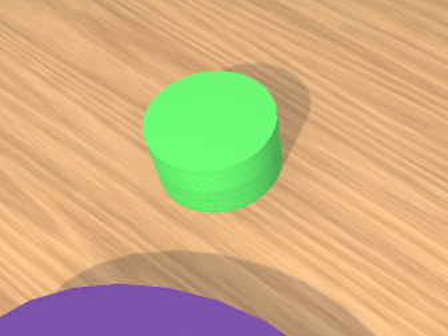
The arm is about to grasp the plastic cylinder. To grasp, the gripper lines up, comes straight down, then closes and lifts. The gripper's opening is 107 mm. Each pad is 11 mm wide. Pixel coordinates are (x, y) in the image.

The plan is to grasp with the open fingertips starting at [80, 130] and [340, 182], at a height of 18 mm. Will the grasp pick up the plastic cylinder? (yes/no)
yes
